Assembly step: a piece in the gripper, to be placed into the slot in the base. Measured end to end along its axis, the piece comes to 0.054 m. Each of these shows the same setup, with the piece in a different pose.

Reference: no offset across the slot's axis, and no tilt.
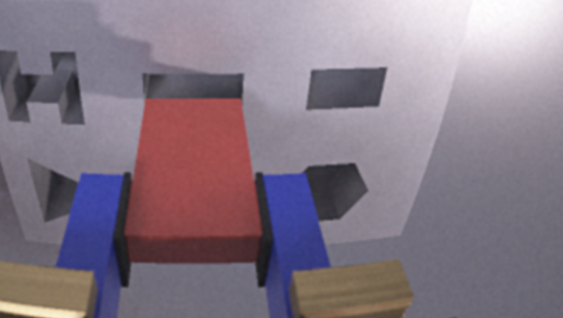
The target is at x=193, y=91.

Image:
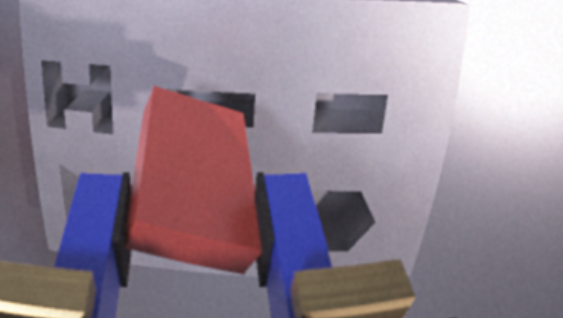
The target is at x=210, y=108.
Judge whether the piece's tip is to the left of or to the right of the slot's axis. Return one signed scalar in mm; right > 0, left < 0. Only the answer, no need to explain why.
-5.1
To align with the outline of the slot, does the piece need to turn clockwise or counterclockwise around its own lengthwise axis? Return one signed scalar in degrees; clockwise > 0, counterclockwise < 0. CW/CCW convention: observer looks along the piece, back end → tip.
-20.8
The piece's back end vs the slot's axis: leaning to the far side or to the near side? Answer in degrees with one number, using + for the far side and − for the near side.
+8.8
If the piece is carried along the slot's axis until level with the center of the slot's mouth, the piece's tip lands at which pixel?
x=203, y=80
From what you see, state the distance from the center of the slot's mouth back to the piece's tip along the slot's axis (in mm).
27.8 mm

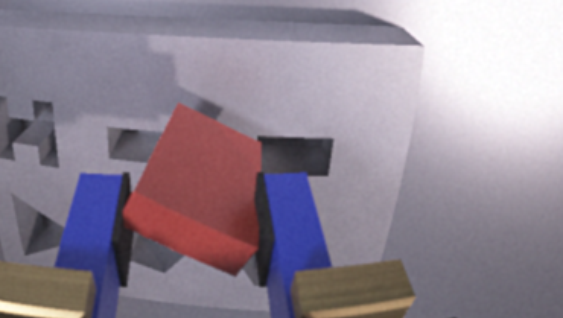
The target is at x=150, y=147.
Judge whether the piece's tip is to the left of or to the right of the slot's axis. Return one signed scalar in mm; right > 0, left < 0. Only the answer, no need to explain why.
+18.2
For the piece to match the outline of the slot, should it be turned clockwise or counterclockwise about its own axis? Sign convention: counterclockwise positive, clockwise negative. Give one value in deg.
+24.6
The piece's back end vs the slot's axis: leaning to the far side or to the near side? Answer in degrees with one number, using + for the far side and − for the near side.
-2.0
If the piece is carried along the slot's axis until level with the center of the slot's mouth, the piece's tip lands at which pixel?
x=218, y=112
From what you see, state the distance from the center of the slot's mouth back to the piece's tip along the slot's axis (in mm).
16.9 mm

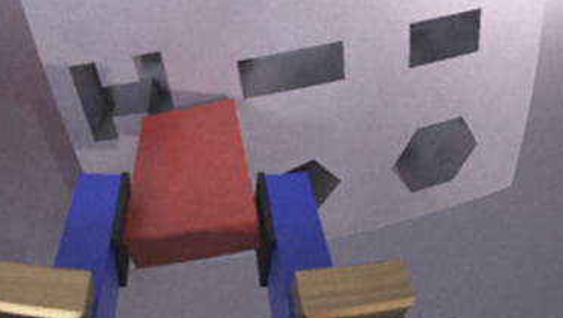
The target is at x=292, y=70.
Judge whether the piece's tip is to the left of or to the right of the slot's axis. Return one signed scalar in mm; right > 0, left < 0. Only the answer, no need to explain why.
-33.1
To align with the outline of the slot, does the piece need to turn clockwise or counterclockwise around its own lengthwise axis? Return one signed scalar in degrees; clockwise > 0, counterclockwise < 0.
+2.3
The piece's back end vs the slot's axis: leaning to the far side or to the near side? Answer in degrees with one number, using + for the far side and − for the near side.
-3.8
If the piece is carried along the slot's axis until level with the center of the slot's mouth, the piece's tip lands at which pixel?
x=191, y=116
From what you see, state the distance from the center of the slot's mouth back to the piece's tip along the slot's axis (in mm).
2.2 mm

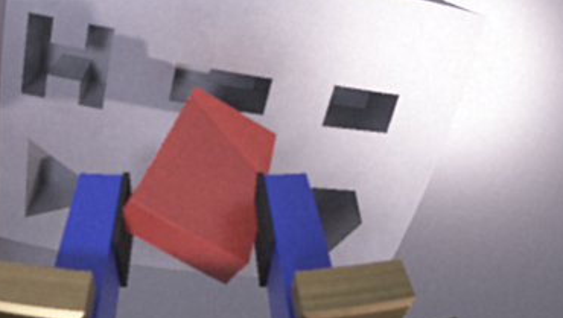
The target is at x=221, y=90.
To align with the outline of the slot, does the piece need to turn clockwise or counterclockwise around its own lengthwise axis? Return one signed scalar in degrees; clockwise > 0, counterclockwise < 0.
-17.4
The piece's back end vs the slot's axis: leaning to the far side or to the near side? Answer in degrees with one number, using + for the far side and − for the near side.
+0.8
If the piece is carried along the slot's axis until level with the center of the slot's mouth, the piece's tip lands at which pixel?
x=224, y=103
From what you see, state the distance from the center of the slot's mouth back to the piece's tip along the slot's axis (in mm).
13.8 mm

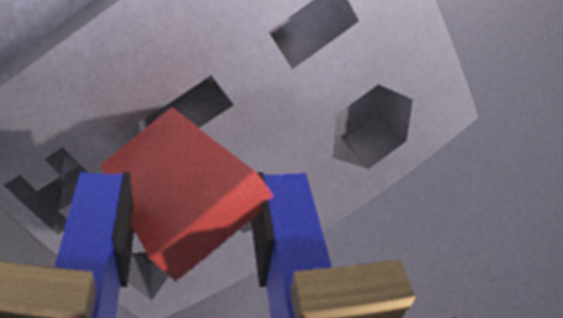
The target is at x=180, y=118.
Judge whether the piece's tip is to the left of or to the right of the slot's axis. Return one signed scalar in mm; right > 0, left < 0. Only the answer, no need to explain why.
-12.5
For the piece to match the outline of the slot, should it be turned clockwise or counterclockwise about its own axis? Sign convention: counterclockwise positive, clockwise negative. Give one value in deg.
+1.9
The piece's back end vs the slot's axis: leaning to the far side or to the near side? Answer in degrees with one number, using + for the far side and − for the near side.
-10.4
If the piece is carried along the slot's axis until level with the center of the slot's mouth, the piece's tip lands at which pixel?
x=143, y=134
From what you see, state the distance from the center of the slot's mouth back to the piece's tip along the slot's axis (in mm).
7.1 mm
